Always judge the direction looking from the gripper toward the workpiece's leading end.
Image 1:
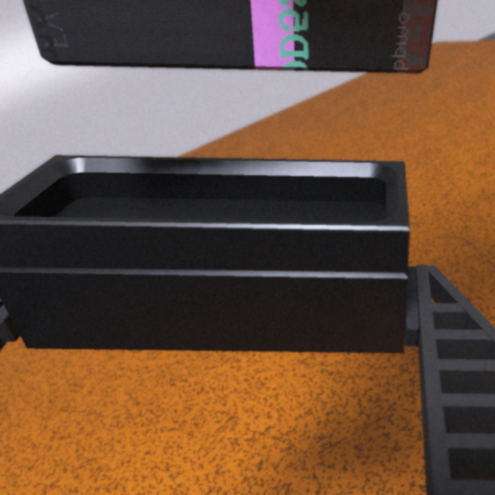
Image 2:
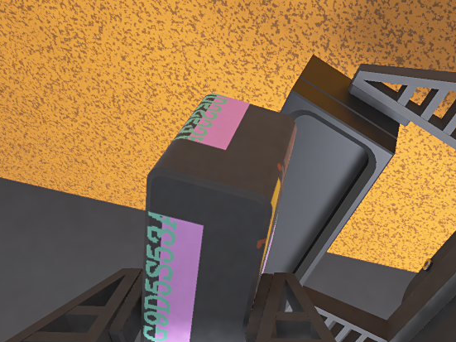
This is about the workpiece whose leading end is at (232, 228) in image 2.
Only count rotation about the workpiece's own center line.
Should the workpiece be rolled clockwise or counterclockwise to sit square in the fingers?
counterclockwise

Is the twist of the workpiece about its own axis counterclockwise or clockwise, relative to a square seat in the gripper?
clockwise
